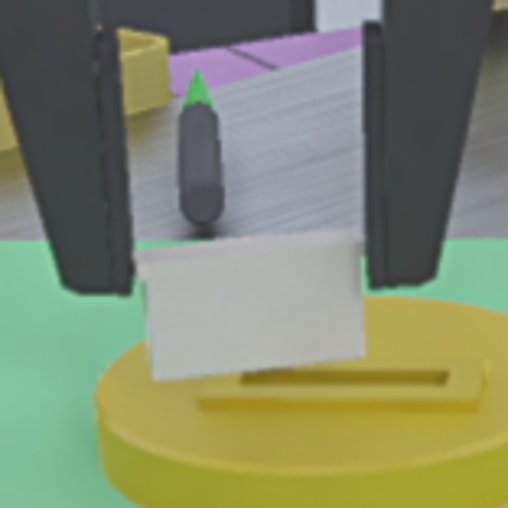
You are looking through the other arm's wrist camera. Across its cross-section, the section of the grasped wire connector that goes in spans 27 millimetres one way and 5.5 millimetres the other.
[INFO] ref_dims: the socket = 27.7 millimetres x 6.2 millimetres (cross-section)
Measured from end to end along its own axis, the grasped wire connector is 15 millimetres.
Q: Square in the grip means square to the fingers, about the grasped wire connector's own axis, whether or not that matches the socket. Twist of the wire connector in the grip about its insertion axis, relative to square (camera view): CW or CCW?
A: CCW

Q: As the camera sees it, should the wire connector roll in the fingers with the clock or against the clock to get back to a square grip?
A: with the clock

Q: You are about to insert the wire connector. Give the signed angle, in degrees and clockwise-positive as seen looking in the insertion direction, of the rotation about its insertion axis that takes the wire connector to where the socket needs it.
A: +20°

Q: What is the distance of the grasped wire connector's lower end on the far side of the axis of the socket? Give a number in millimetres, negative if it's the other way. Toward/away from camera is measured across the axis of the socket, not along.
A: -9

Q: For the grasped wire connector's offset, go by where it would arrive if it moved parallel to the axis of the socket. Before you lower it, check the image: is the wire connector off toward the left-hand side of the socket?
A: Yes

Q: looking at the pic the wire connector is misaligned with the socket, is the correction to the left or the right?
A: to the right

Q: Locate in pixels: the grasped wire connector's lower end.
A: (257, 363)

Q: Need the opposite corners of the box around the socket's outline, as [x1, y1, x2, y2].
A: [236, 368, 450, 386]

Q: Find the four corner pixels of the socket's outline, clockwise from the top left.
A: (244, 368), (450, 369), (446, 386), (236, 385)

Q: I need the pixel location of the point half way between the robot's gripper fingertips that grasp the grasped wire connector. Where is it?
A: (250, 282)

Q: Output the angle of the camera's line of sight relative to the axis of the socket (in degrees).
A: 69

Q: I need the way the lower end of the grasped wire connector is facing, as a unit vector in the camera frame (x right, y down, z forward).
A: [0.04, 0.86, 0.51]

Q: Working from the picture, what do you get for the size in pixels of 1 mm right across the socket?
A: 7.6

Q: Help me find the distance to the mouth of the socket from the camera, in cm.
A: 28.7 cm

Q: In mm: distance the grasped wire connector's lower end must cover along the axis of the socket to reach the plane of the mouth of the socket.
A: 6 mm

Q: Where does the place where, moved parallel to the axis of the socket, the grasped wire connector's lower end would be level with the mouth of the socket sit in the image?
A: (260, 406)
